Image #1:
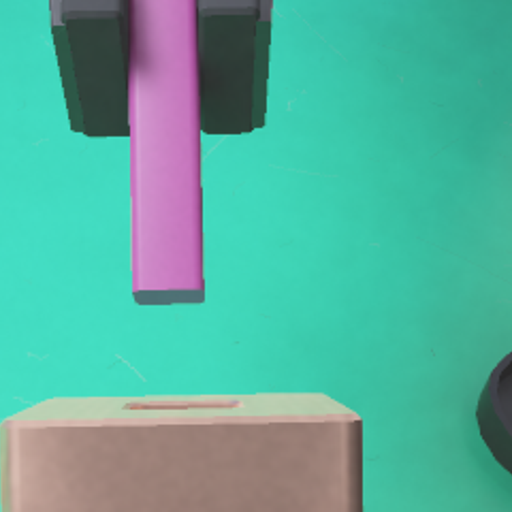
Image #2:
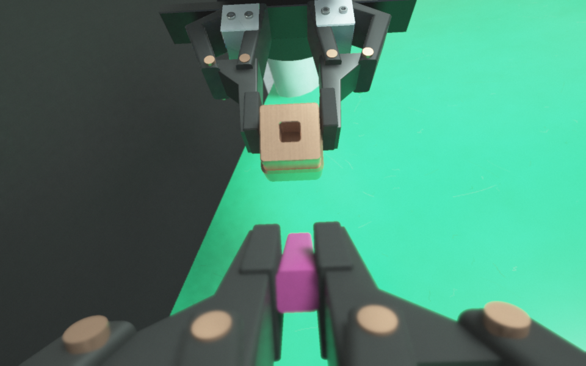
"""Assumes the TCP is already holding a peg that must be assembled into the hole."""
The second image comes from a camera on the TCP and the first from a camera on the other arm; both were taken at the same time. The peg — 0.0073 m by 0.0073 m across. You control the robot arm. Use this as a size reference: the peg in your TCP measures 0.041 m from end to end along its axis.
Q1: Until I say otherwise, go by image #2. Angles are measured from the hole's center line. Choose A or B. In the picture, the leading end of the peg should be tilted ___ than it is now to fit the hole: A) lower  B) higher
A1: A
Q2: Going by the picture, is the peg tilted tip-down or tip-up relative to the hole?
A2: tip-up
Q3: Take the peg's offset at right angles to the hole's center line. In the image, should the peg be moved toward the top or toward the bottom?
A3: Top
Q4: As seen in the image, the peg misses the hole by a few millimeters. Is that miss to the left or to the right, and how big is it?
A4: To the right, 3.6 mm
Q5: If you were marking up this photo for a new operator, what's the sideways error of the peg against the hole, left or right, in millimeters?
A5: Right, 3.6 mm
